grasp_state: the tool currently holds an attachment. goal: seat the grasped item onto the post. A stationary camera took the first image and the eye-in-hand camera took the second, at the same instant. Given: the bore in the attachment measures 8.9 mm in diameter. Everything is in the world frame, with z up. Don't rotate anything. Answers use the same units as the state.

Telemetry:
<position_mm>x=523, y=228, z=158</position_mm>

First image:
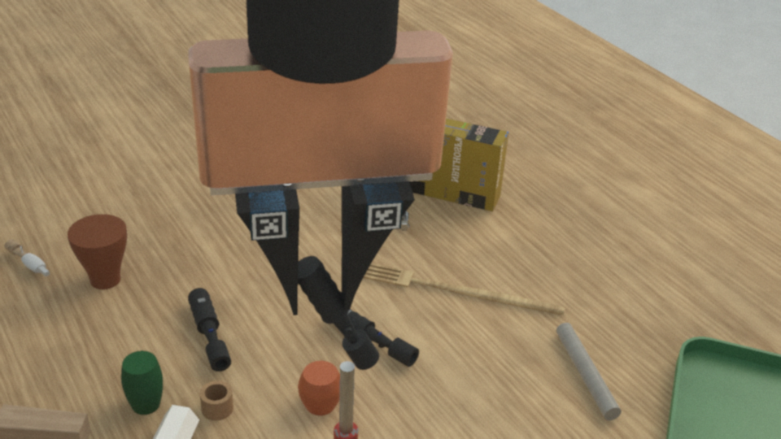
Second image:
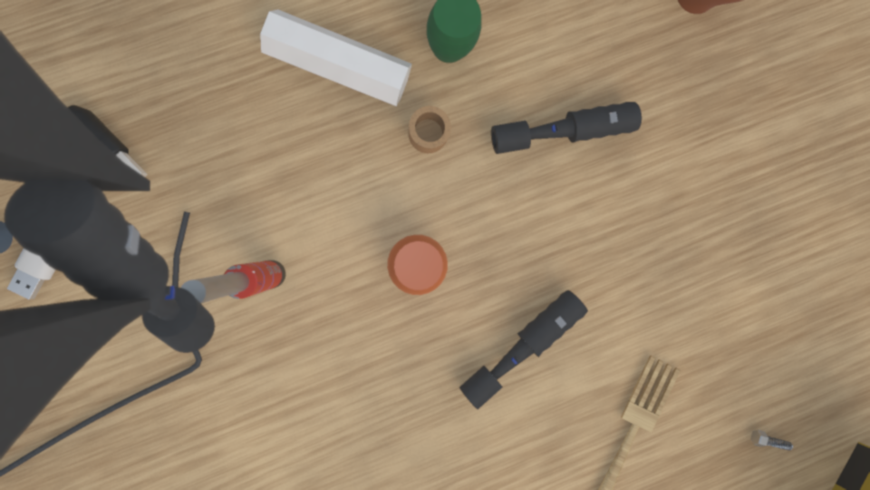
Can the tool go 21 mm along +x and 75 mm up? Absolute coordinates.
x=544, y=228, z=233
